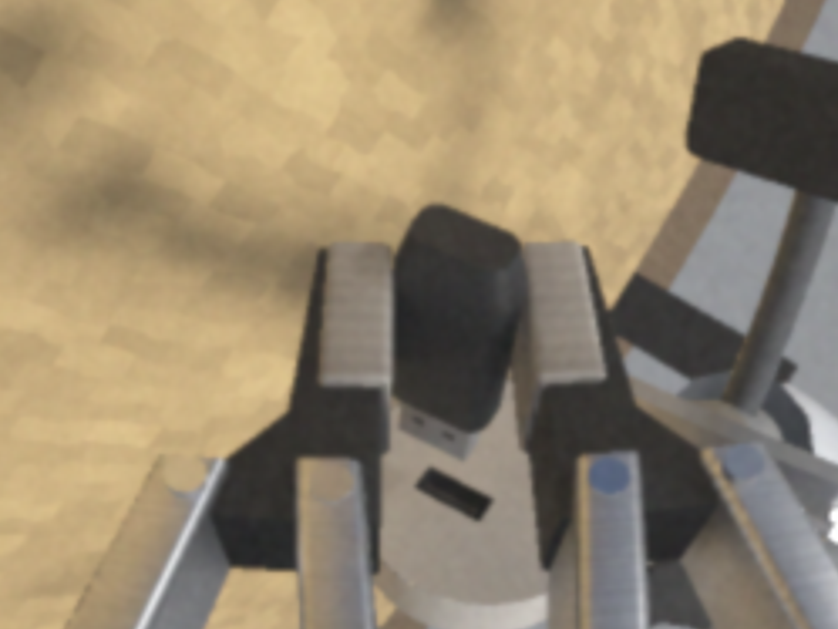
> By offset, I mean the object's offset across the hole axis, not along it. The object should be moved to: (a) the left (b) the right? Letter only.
b
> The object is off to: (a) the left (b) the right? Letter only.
a
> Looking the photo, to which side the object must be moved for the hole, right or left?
Right
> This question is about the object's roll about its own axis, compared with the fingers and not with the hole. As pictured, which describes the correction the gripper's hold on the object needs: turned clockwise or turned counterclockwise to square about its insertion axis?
It needs to be turned counterclockwise.
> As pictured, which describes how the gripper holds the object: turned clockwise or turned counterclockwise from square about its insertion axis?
It's held turned clockwise from square.
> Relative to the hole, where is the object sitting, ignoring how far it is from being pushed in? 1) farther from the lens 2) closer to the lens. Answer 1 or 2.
1
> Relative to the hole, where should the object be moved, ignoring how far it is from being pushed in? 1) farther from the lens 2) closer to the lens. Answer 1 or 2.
2
